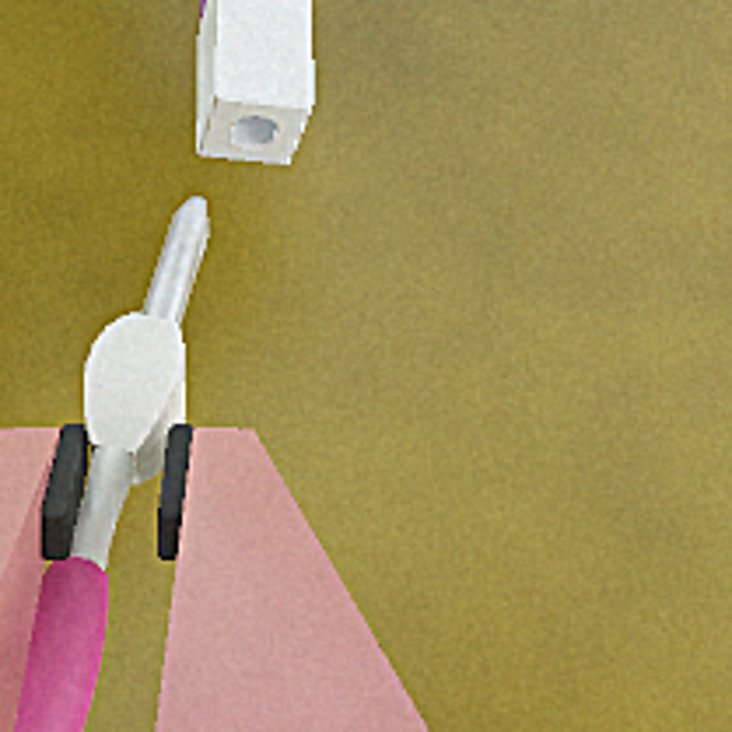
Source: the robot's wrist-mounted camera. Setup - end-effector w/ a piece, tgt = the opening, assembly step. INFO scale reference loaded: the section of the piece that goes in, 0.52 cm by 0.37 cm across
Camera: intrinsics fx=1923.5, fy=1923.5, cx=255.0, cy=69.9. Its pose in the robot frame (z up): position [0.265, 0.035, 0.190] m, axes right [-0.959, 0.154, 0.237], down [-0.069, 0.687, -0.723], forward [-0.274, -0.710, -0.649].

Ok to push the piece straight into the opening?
No. Swing the piece's rear end 14° to the right and 4° away from the viewer, pivoting on its tip. Turn it 11° clockwise, as seen from its rear end. Shift the piece 5.6 mm to the right. Then guide it straight in.
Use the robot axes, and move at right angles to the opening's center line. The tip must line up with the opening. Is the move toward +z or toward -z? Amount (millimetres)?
+z, 0.8 mm
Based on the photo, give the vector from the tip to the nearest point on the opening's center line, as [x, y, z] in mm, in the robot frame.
[-5.5, 0.8, 0.8]
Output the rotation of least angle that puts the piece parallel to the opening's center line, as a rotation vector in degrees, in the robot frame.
[0, 3, 14]
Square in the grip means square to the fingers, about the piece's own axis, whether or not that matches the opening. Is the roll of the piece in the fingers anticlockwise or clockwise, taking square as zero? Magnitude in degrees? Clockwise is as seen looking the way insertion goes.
Can't tell exactly from this view: somewhere between 19° clockwise and 11° anticlockwise. A closer look or another angle would help.
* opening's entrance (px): (253, 133)
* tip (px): (197, 203)
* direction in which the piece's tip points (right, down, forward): [0.24, -0.76, 0.60]
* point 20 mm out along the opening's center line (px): (253, 305)
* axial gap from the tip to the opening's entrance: 8.8 mm
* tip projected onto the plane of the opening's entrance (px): (199, 130)
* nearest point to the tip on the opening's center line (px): (253, 206)
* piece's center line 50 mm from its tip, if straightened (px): (188, 703)
